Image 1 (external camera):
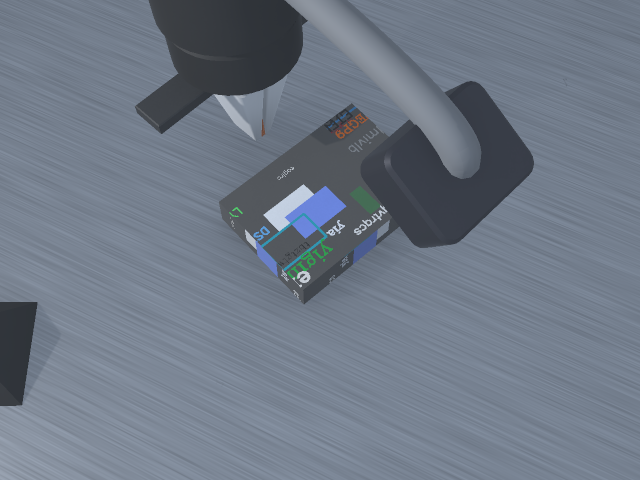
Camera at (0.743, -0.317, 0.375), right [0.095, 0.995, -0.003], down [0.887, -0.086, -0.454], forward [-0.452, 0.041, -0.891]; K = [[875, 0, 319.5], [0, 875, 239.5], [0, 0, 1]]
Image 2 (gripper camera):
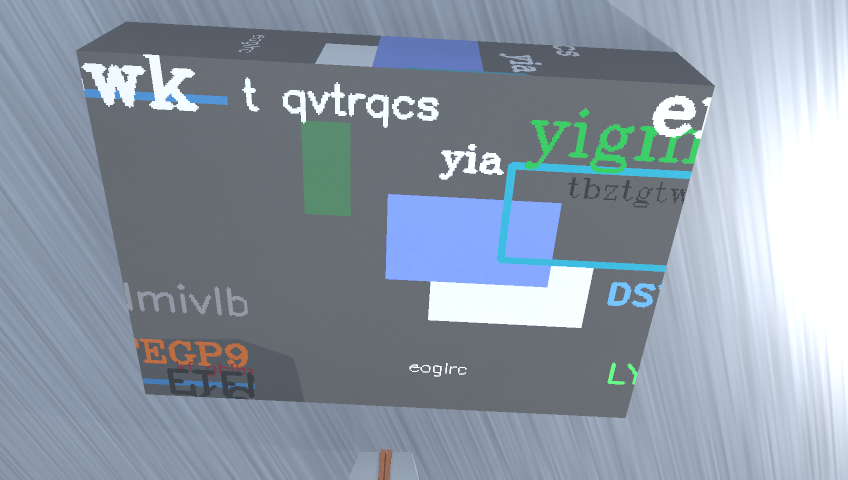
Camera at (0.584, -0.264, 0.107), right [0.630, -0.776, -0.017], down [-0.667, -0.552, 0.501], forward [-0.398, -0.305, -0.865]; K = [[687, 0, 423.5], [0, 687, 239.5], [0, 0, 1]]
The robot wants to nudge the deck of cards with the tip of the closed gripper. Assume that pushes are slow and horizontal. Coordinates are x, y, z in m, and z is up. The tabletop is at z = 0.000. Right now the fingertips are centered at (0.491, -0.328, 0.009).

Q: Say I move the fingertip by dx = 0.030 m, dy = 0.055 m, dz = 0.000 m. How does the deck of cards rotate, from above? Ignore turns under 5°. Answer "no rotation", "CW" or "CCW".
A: CW

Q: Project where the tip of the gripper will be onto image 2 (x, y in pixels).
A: (234, 228)

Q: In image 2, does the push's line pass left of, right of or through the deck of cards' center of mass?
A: Left of it
